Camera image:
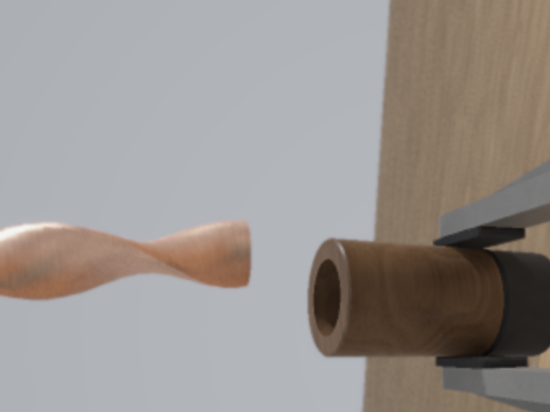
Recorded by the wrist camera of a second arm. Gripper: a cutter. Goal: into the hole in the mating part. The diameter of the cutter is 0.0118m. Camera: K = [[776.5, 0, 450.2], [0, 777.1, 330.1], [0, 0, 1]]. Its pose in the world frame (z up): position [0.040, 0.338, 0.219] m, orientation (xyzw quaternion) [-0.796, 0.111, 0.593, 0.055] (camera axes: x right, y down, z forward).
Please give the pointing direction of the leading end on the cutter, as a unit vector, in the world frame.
[-0.26, 0.11, -0.96]
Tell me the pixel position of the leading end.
[246, 254]
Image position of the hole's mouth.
[326, 297]
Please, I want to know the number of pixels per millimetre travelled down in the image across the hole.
5.4
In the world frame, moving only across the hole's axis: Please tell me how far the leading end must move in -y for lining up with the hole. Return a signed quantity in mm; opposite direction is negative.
6.8
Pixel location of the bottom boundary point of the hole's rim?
[325, 336]
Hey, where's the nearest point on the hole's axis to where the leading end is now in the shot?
[245, 295]
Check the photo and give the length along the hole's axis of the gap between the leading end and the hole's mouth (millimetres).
15.0
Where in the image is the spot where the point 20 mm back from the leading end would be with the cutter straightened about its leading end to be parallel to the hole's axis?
[123, 246]
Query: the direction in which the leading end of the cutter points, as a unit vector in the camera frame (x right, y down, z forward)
[0.83, -0.09, 0.54]
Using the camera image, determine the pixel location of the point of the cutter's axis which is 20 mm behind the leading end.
[125, 258]
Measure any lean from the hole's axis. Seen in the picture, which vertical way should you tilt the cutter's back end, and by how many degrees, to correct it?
Up, 5.5°
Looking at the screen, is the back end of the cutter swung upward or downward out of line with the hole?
downward
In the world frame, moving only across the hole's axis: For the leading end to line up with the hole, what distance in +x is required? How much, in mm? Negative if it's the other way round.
-2.1
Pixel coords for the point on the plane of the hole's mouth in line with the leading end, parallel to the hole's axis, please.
[327, 259]
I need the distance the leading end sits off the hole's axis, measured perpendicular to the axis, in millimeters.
7.2
